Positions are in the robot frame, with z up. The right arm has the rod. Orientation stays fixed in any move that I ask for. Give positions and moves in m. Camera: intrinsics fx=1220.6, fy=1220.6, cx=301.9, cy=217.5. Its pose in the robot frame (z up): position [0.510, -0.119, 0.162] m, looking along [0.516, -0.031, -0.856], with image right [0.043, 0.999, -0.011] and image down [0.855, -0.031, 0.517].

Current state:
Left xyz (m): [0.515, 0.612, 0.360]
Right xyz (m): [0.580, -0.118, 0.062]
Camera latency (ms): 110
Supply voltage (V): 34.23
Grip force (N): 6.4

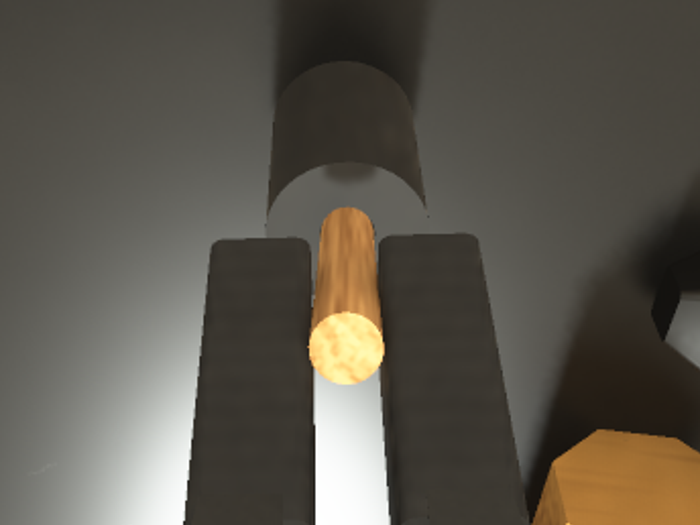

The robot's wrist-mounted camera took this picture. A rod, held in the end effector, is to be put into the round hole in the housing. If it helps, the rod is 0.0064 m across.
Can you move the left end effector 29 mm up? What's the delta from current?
[0.000, 0.000, 0.029]
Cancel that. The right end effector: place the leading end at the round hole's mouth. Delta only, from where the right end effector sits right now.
[0.003, 0.000, -0.004]
